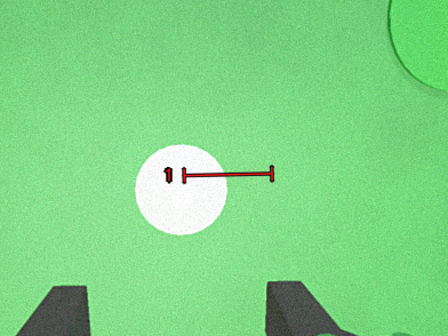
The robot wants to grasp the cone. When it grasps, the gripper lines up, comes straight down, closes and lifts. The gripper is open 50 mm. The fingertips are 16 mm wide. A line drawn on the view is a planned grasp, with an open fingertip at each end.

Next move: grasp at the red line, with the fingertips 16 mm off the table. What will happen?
A finger hits the cone on the way in.
